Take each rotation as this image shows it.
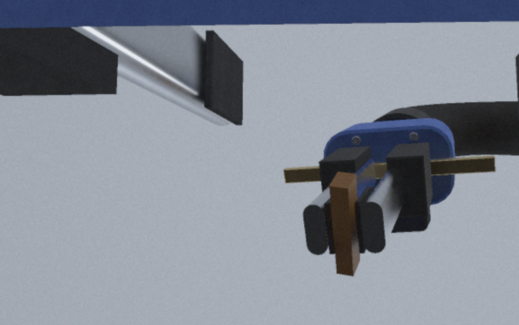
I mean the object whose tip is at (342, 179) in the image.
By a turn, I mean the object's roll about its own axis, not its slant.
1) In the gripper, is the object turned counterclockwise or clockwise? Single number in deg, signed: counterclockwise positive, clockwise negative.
-7.4
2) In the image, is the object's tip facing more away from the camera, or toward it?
Toward
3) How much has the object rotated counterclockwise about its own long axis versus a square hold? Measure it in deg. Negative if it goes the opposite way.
-7.4
